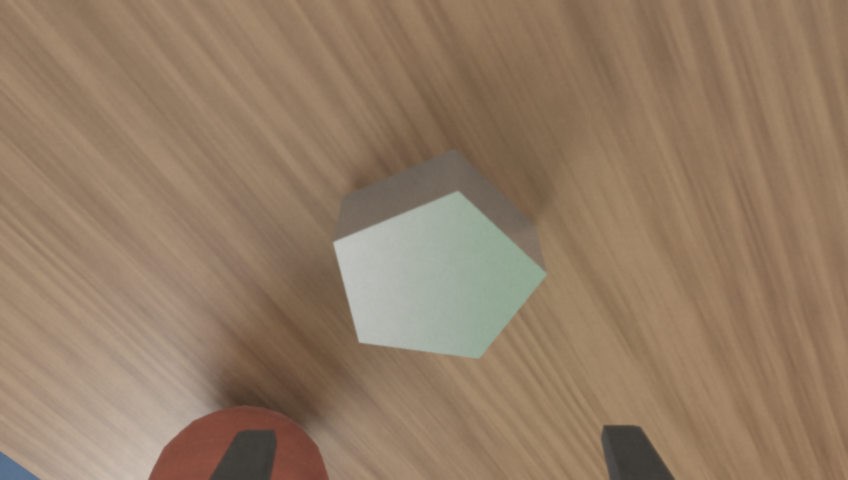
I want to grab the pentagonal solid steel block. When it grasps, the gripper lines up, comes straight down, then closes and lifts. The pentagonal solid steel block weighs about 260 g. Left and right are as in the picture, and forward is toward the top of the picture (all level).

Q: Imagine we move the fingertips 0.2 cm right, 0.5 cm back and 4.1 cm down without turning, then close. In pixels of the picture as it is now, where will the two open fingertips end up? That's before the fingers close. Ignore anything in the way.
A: [320, 307] and [569, 303]

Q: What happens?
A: The fingers miss it, and close on air.

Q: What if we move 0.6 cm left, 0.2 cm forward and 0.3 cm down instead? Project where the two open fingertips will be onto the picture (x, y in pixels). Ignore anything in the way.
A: [245, 417] and [567, 413]

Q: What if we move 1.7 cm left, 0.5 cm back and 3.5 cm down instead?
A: [228, 323] and [485, 319]

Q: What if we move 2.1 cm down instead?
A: [295, 348] and [579, 344]

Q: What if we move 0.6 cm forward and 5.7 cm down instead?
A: [316, 229] and [554, 224]

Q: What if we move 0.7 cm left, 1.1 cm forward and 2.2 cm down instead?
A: [256, 307] and [551, 302]

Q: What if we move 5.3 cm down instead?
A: [316, 258] and [554, 254]
